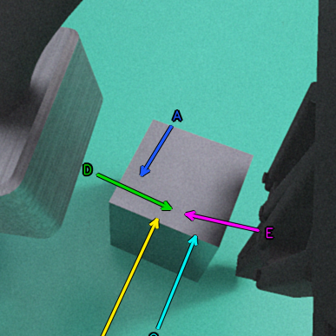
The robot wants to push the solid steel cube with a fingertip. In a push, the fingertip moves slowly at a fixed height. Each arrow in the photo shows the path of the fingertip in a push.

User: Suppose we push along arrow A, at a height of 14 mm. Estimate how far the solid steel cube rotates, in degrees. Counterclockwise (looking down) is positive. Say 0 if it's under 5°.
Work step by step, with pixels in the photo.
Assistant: The push goes from [171, 126] to [141, 174].
In the photo, it goes mostly down.
The center of mass is at [176, 203]. Projected to the push's height, it's at [173, 212].
The push's line passes left of the center of mass.
Pushing down, left of the center of mass, turns it counterclockwise.
Answer: 34
